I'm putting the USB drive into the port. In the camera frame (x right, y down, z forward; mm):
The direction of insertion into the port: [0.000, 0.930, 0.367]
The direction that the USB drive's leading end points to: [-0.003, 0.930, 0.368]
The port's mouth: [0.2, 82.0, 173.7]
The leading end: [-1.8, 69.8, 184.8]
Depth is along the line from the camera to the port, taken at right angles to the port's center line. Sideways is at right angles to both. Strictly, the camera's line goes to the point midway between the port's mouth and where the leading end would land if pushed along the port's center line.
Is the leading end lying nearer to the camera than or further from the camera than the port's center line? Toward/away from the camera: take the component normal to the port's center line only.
further
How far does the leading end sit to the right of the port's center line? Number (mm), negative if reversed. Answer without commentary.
-1.9
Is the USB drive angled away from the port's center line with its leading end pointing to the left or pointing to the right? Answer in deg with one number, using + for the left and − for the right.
0.2
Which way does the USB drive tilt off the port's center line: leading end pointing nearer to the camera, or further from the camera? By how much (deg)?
further, 0.1°
